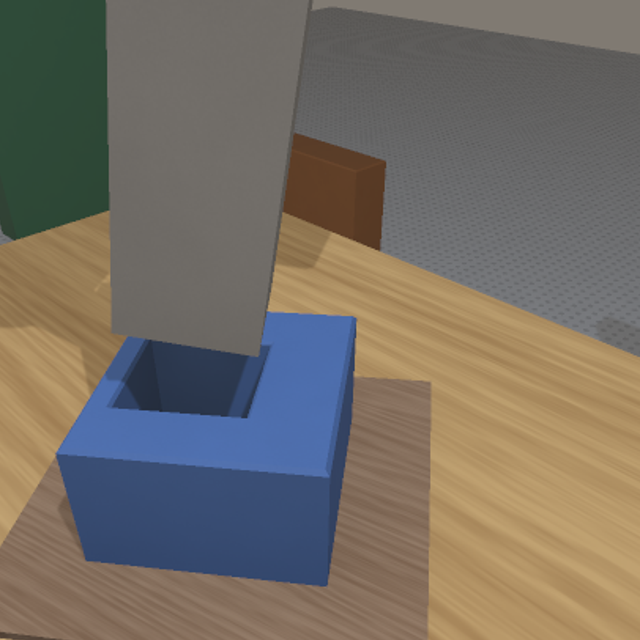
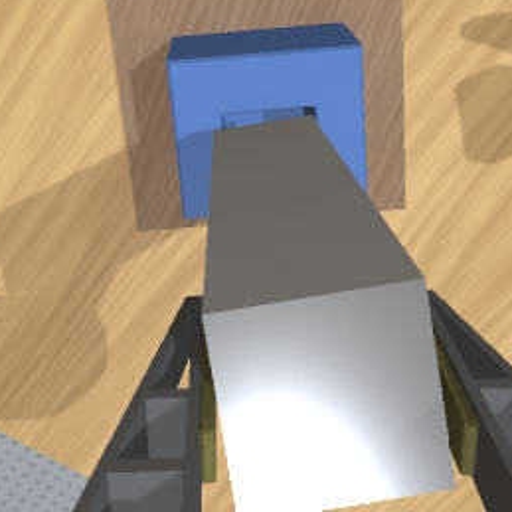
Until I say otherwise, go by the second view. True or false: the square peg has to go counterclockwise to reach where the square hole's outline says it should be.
False.
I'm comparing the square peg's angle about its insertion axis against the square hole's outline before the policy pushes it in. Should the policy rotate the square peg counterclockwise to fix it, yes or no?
No.
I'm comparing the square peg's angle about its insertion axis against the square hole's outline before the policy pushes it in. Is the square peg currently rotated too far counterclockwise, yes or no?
Yes.
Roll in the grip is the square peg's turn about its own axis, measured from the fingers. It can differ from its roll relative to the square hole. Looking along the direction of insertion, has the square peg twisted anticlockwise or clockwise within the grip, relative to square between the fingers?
anticlockwise
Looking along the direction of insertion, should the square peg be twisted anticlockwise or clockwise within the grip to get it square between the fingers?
clockwise
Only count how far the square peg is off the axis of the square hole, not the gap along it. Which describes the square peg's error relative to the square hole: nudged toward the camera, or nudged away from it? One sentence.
It's nudged toward the camera.
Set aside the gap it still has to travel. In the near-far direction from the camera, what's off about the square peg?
It's too near the camera.
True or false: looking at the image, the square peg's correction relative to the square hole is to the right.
True
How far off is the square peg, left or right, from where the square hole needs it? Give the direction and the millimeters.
2 mm left
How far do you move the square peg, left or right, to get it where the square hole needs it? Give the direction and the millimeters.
2 mm right
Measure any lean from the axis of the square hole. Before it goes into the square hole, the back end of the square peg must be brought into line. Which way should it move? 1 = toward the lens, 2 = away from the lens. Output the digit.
2
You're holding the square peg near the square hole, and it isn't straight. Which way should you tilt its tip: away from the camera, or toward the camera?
toward
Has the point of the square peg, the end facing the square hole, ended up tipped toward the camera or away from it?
Away from it
